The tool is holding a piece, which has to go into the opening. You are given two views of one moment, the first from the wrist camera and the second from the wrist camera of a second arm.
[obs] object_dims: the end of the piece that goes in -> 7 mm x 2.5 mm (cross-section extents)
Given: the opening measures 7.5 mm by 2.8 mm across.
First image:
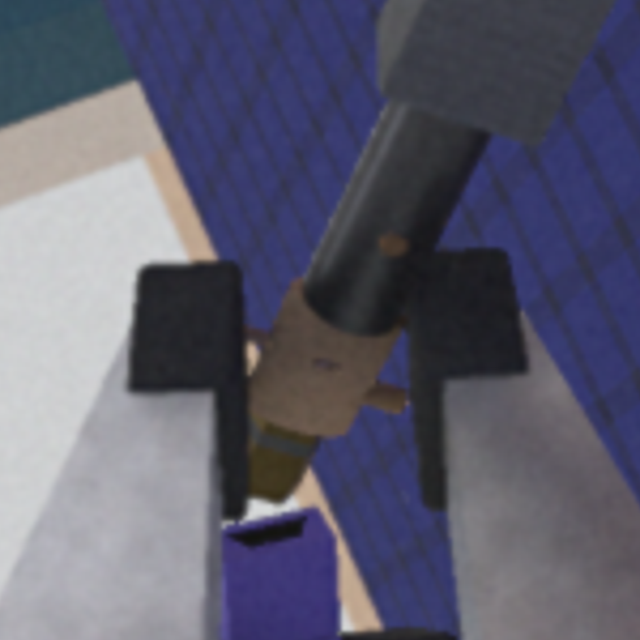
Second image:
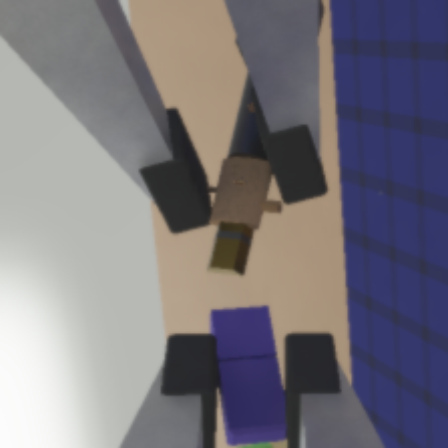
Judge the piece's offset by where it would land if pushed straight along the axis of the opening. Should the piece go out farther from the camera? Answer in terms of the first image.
Yes
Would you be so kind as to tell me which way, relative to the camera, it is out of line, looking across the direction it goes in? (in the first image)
Toward the camera
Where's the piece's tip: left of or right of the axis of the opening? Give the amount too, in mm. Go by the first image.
left, 0.9 mm
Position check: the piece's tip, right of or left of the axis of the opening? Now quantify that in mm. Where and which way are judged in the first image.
left, 0.9 mm
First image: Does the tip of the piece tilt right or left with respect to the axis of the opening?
left
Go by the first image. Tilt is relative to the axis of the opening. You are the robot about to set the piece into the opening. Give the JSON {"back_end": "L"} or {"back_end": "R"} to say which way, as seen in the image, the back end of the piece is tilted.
{"back_end": "R"}
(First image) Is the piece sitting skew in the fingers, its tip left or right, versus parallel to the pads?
left
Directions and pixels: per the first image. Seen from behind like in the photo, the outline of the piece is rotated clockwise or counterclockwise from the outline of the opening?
clockwise
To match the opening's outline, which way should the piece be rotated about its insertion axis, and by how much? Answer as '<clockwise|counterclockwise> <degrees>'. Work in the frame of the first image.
counterclockwise 18
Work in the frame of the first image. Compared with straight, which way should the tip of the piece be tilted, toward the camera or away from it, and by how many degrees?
Toward the camera, 11°
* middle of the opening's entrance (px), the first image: x=271, y=533
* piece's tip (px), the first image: x=257, y=490
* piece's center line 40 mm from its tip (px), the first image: x=442, y=113
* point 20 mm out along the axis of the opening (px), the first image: x=258, y=330
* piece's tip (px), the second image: x=223, y=271
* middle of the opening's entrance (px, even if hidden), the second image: x=238, y=316
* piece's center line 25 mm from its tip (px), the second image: x=253, y=144
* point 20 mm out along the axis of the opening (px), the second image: x=223, y=224
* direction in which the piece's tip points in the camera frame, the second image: [-0.21, 0.94, -0.27]
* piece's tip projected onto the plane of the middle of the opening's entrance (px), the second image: x=228, y=305
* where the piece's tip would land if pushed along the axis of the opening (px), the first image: x=262, y=561
